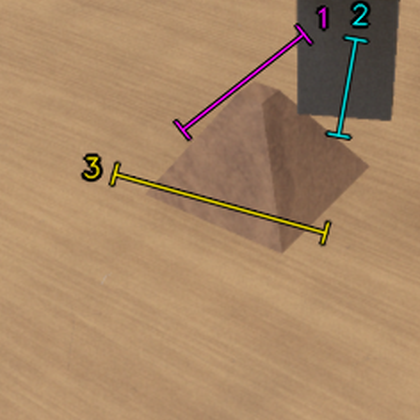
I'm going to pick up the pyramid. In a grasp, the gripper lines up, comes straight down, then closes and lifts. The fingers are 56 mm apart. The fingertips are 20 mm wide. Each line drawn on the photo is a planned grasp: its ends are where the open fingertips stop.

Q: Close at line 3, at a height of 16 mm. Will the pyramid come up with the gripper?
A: No.
